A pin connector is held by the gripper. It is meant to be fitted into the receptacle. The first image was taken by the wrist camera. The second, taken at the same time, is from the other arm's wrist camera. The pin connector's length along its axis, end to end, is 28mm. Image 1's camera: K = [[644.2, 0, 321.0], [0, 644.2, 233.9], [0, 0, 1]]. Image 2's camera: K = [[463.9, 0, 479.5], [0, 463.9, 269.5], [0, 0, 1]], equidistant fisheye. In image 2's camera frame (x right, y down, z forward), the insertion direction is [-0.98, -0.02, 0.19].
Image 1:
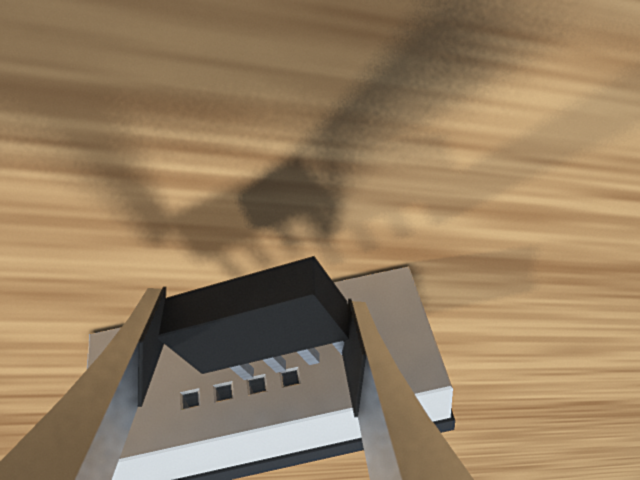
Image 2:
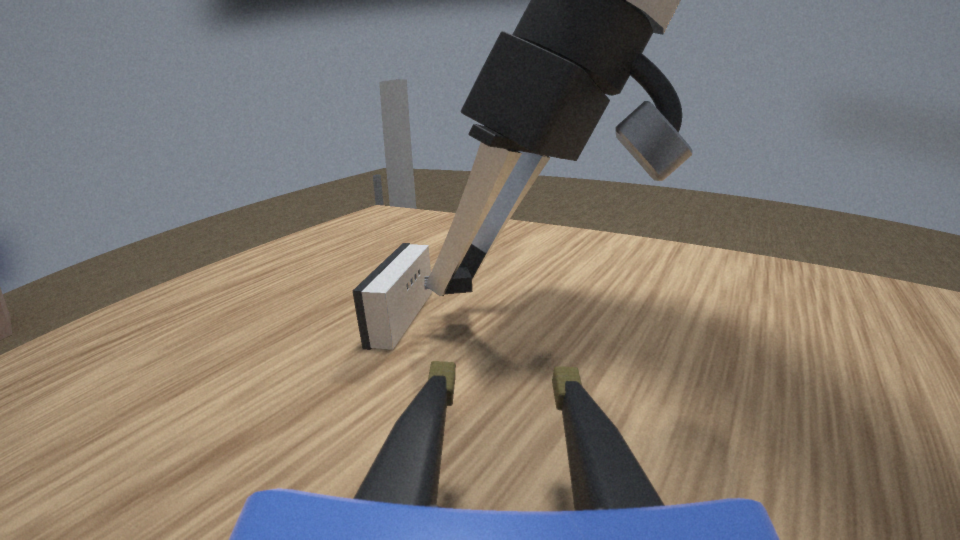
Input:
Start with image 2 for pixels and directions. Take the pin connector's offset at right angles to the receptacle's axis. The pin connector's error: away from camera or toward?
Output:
Toward the camera.

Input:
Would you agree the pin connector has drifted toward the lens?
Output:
Yes

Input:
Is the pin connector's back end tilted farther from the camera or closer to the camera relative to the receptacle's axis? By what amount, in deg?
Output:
Farther, 16 degrees

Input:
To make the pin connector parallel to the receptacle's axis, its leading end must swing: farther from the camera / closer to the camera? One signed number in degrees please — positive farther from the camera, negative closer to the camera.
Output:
+16

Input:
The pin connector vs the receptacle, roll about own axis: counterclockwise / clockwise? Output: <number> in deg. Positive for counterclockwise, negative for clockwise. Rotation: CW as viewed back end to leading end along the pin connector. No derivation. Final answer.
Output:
-10

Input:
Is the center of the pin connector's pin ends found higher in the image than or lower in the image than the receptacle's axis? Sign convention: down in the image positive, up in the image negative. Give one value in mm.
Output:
+1.9

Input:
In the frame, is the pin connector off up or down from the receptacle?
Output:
down
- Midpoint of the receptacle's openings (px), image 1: (240, 388)
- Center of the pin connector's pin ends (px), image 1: (297, 362)
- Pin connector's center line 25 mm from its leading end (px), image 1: (242, 305)
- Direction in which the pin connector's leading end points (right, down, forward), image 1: [0.40, 0.58, 0.71]
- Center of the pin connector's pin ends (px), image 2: (424, 282)
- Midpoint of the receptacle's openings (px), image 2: (413, 279)
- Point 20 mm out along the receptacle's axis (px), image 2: (442, 280)
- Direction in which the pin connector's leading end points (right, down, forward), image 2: [-0.99, 0.08, -0.09]
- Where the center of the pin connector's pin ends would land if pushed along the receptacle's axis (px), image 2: (405, 282)
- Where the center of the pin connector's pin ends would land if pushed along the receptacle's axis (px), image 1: (304, 390)
